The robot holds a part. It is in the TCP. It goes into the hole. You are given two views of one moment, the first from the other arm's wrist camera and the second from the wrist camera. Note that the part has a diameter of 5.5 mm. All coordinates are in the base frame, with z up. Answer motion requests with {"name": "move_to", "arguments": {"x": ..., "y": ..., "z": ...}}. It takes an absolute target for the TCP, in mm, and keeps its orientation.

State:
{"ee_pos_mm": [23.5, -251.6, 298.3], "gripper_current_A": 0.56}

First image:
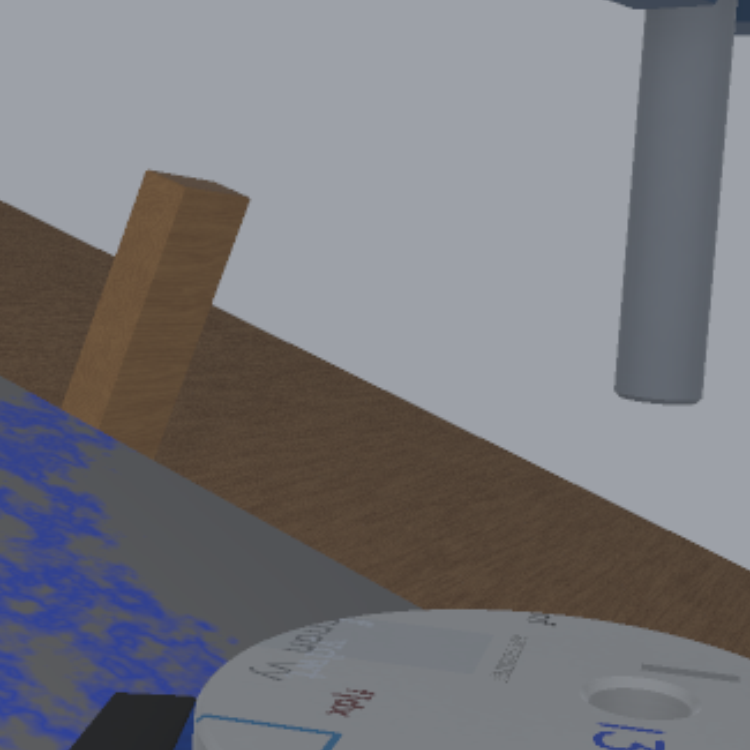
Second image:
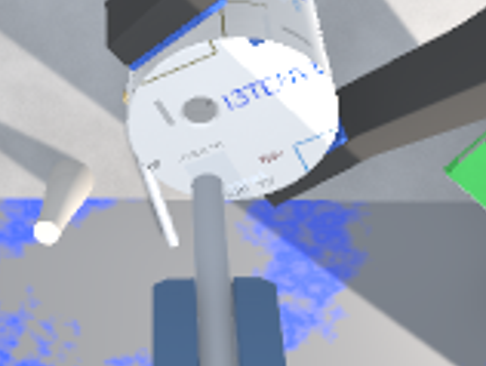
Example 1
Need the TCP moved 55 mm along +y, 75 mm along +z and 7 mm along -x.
{"name": "move_to", "arguments": {"x": 16.5, "y": -196.6, "z": 373.3}}
